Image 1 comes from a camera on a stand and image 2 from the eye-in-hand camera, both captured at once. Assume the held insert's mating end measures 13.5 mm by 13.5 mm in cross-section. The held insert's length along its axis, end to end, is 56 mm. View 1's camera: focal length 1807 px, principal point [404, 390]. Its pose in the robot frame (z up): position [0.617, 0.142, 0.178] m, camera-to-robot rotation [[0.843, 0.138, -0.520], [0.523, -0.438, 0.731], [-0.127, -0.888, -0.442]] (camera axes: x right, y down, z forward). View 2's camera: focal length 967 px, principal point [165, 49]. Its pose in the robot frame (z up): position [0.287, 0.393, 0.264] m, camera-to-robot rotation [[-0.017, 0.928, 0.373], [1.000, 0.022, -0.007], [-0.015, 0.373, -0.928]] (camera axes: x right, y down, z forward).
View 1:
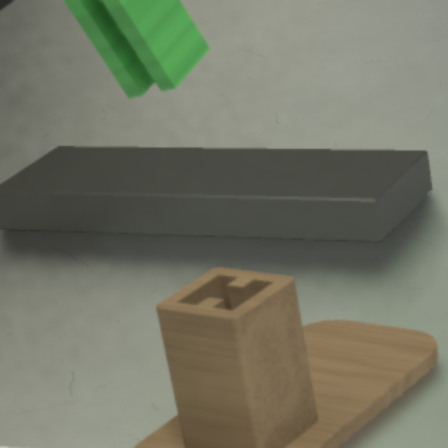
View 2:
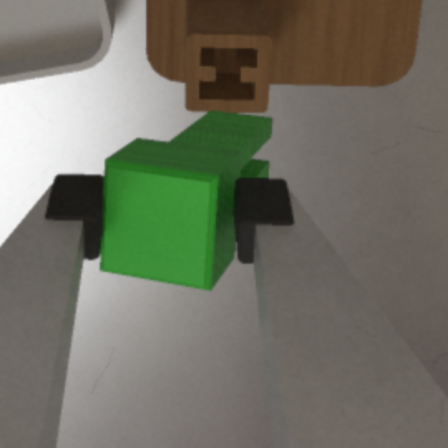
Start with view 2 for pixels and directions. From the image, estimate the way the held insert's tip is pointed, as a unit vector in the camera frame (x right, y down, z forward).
[0.31, -0.14, 0.94]
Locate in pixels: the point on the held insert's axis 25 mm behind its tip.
[208, 174]
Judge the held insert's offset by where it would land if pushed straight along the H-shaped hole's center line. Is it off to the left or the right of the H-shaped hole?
right
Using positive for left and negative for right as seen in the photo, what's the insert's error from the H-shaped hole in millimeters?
-0.8 mm
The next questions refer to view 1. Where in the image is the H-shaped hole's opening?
[225, 292]
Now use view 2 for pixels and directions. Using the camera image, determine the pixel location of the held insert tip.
[239, 144]
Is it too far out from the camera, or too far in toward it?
Too far in toward the camera, 4.0 mm.
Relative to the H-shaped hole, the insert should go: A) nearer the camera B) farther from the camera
B
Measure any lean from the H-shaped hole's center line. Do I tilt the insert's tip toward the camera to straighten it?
Yes.
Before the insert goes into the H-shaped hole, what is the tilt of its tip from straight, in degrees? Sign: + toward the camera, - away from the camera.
-15.7°
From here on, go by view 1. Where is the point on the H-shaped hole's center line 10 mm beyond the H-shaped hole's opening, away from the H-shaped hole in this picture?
[217, 248]
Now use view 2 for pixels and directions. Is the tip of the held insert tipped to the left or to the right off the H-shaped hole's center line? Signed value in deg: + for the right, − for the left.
+15.1
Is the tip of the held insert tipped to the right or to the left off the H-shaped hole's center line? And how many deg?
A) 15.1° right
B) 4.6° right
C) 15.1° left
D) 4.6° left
A
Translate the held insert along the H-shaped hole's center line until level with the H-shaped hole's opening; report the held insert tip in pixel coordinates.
[229, 59]
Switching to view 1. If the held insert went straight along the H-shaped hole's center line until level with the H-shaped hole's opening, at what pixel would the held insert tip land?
[210, 289]
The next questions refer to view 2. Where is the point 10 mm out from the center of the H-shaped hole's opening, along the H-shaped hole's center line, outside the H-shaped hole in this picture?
[229, 90]
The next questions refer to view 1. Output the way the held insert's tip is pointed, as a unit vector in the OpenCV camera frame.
[0.46, 0.73, 0.51]
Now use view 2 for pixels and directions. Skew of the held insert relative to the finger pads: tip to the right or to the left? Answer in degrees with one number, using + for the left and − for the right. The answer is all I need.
-17.3
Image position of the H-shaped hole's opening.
[228, 74]
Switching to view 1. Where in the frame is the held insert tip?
[169, 73]
